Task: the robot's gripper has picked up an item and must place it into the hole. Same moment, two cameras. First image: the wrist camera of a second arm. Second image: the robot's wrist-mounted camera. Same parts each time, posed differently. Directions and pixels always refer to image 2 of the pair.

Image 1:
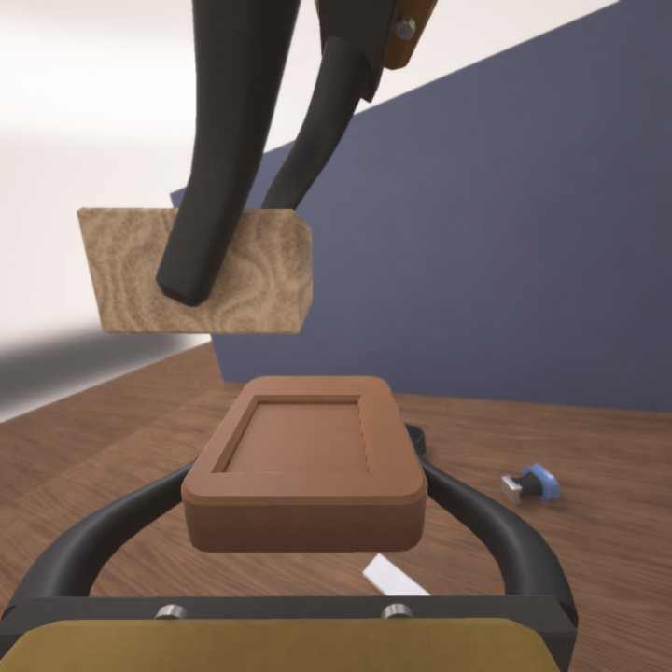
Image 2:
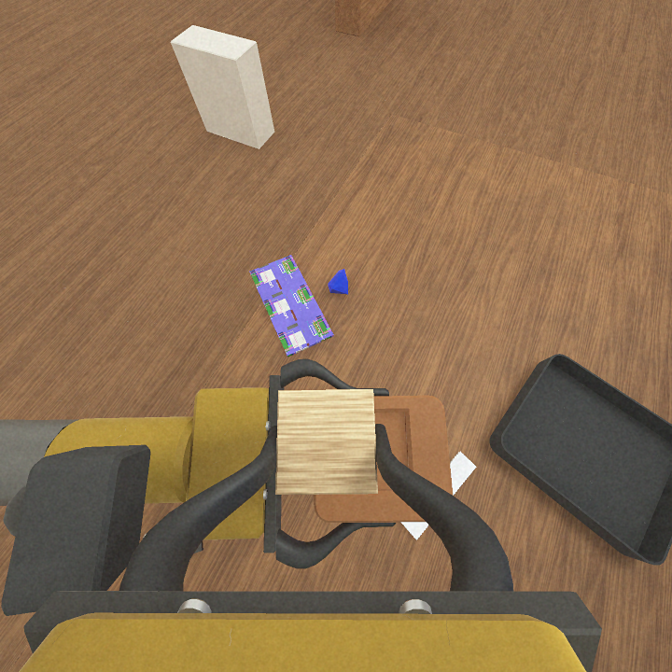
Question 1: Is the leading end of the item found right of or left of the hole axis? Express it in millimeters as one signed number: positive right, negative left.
-20

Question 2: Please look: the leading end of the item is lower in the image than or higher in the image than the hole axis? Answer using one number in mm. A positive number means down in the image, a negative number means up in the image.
-12
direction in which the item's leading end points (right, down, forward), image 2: [0.03, 0.23, 0.97]
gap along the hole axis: 42 mm

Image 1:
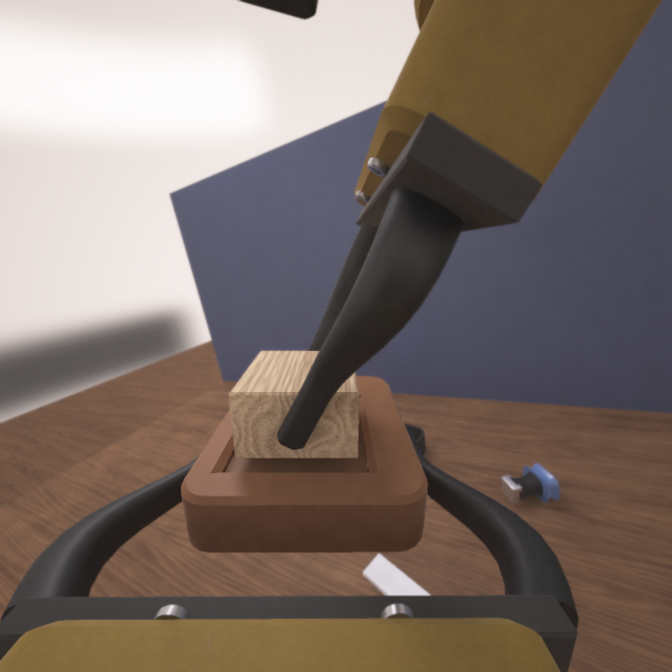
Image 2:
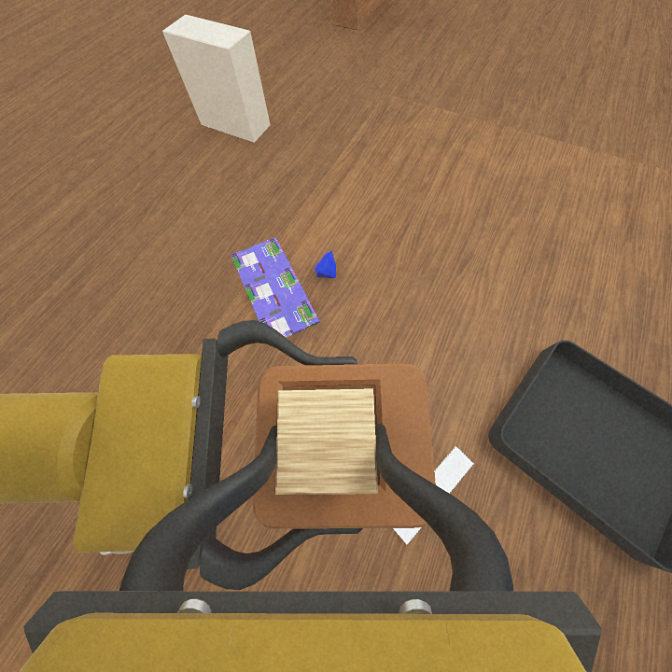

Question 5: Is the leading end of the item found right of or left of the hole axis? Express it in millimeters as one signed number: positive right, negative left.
0

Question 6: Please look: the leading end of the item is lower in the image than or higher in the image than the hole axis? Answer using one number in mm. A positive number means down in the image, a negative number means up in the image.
0
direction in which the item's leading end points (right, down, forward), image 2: [0.03, 0.23, 0.97]
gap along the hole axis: 0 mm
